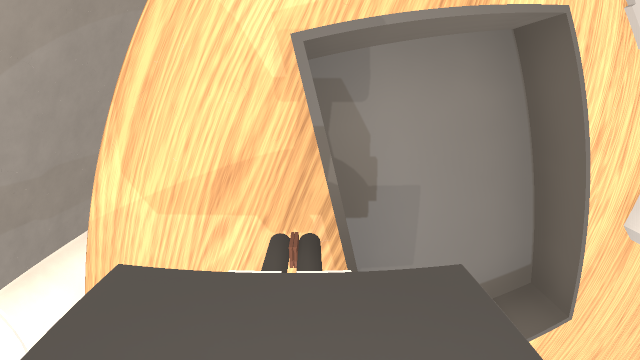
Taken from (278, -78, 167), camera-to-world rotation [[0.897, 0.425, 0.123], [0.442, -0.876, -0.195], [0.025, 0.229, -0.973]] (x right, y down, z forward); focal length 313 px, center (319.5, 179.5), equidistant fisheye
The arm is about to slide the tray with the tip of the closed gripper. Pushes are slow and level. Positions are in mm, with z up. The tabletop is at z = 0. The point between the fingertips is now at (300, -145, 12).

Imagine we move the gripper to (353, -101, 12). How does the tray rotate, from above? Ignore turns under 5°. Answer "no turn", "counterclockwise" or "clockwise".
no turn

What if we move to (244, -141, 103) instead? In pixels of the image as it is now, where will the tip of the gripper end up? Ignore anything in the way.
(105, 276)
